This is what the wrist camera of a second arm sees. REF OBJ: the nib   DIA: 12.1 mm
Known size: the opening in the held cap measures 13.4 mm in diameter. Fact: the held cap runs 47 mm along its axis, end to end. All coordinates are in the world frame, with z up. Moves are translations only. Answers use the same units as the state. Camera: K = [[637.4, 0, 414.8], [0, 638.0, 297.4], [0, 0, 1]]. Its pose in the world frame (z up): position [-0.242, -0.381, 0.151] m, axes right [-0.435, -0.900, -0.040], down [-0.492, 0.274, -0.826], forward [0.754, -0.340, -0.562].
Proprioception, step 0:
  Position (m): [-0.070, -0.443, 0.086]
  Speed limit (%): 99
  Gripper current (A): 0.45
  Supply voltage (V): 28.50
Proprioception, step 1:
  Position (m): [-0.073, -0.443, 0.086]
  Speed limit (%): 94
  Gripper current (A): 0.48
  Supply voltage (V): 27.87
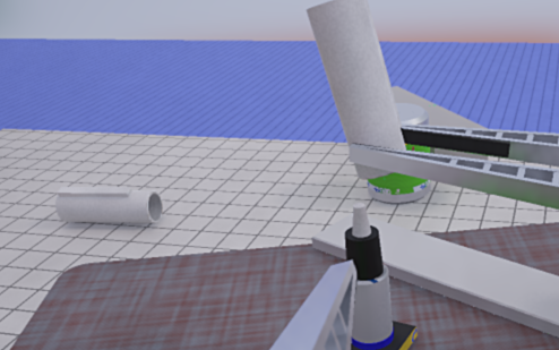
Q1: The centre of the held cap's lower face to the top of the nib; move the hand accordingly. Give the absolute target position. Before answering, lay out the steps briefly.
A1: Now at [-0.073, -0.443, 0.086]
Move by [0.005, 0.007, -0.012]
x: -0.073 + 0.005 = -0.068
y: -0.443 + 0.007 = -0.436
z: 0.086 - 0.012 = 0.074
=> [-0.068, -0.436, 0.074]
